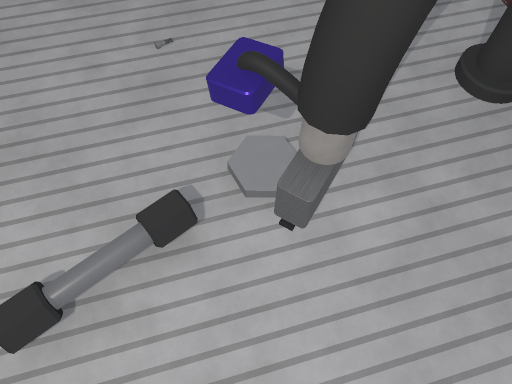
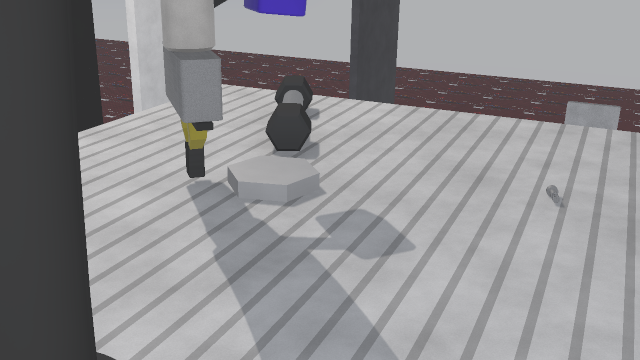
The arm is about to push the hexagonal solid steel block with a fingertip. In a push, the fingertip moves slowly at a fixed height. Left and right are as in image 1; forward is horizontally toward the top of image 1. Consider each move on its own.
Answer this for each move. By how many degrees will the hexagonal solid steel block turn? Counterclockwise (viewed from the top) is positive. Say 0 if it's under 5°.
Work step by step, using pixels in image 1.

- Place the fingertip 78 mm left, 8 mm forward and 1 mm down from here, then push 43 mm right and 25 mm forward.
Center of mass: [264, 165]
Path: [231, 199] to [272, 180]
Looking along the push, its line passes 20 mm right of the center of mass.
Pushing on the right turns it counterclockwise.
Answer: 35

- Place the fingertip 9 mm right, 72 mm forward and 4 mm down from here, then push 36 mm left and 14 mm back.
Center of mass: [264, 165]
Path: [310, 152] to [279, 162]
The line of the push goes through the center of mass.
That leaves almost no lever to turn it.
Answer: 0
